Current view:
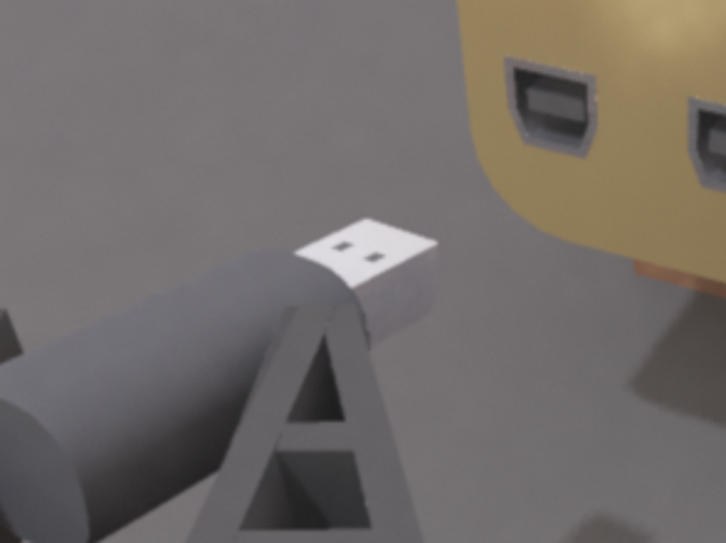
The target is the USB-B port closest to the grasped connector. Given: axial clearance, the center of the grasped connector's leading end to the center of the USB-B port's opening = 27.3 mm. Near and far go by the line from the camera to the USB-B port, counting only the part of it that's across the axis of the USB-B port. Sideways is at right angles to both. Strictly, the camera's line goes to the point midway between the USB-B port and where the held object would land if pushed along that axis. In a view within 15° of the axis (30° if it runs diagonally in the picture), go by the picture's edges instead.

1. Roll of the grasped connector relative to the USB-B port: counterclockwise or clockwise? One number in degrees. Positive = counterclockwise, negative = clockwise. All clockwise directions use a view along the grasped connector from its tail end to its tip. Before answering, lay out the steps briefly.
Across its tip, its midline runs from (403, 229) to (407, 304)
Matched to the USB-B port, that would run from (404, 230) to (406, 303)
So it's rolled about 2° counterclockwise
Answer: 2
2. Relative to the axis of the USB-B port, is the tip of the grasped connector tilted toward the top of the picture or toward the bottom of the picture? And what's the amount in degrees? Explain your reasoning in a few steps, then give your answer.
Tip at (405, 267)
30 mm back along its center line: (133, 410)
If it were straight, that would be at (183, 477)
The difference has a component of 83.4 px toward the top of the picture
At about 14.11 px/mm, that's 83.4 / 14.11 = 5.9 mm
Its tail end leans asin(5.9 / 30) = 11° that way, so its tip points toward the bottom of the picture
Answer: 11° down
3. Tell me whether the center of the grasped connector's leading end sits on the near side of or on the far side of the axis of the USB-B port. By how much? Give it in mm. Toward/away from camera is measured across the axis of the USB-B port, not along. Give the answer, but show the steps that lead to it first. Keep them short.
Tip at (405, 267), USB-B port at (552, 109)
Gap along the axis ≈ 27.3 mm
Pushed straight in, it lands at (550, 130)
Its miss has a component of 15.2 px to the far side
Scale that way ≈ 7.46 px/mm
Offset = 15.2 / 7.46 = 2.0 mm
Answer: 2.0 mm to the far side
